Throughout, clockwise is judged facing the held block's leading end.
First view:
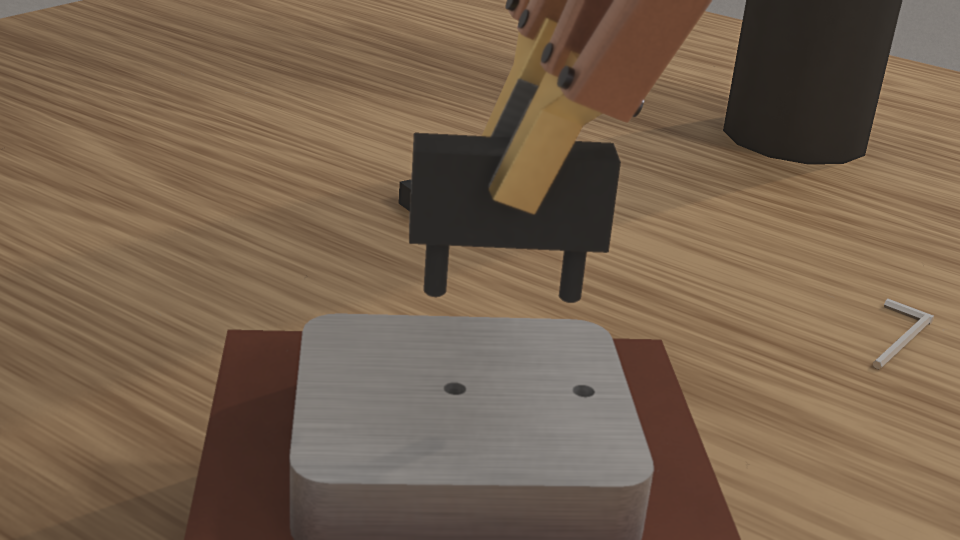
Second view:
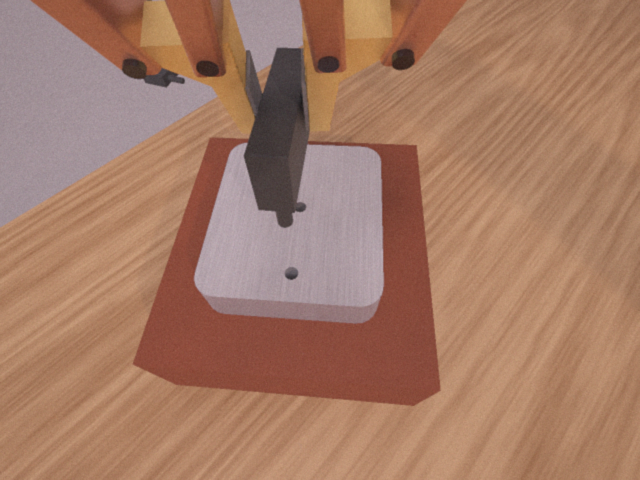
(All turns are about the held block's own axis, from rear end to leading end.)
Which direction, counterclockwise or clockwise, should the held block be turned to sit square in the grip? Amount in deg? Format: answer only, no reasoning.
8° clockwise

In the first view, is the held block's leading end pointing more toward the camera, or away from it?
Away

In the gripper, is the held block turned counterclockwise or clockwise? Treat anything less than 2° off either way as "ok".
Counterclockwise
